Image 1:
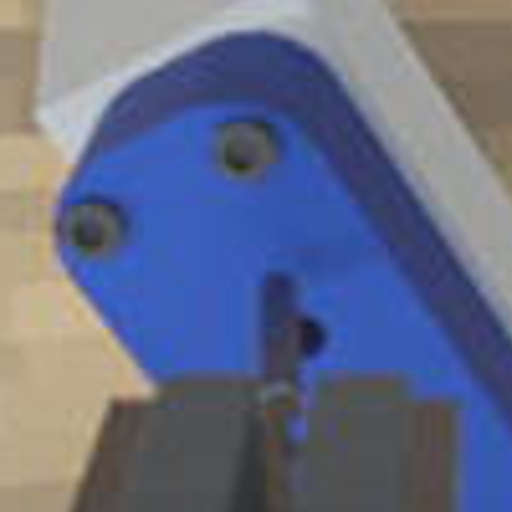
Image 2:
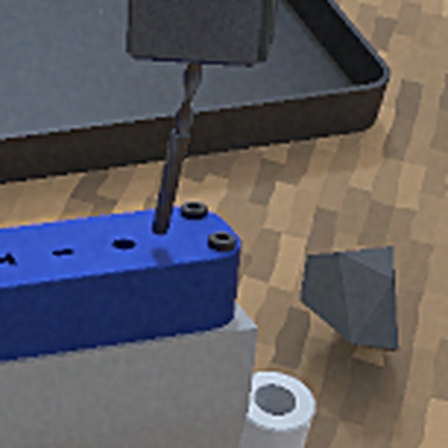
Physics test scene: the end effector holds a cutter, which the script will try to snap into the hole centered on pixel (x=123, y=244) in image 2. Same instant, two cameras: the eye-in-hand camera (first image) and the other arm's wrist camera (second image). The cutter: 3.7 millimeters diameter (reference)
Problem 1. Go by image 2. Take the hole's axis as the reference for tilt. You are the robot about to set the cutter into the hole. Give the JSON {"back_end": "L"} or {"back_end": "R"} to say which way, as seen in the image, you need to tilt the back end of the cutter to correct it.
{"back_end": "L"}
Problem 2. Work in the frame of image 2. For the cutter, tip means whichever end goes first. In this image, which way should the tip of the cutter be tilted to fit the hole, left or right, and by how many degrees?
Right, 7 degrees
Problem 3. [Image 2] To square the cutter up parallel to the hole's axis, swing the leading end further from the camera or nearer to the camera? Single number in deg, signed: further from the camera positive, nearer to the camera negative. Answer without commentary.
-9
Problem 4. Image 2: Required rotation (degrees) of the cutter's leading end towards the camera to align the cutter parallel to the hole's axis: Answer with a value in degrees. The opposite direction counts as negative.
9
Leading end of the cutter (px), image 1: (277, 287)
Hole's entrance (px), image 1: (300, 336)
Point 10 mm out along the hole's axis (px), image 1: (287, 400)
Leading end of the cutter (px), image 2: (159, 231)
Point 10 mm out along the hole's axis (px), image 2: (125, 200)
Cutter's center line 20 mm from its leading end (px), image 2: (177, 148)
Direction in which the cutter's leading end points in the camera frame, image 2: [-0.09, 0.69, 0.71]
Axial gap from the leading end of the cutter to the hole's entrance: 3.0 mm
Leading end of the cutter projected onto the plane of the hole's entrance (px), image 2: (158, 244)
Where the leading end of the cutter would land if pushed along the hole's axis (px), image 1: (281, 270)
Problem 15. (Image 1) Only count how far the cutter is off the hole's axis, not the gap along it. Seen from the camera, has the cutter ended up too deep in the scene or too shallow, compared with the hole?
Too shallow
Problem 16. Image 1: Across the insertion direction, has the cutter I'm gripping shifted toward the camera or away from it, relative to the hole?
It has shifted toward the camera.
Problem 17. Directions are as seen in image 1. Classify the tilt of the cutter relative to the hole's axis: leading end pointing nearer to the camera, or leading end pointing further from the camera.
Further
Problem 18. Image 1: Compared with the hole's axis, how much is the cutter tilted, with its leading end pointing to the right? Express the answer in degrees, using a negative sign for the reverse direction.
-6
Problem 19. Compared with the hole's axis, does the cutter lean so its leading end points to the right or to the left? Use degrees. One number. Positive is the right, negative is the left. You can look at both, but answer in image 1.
-6
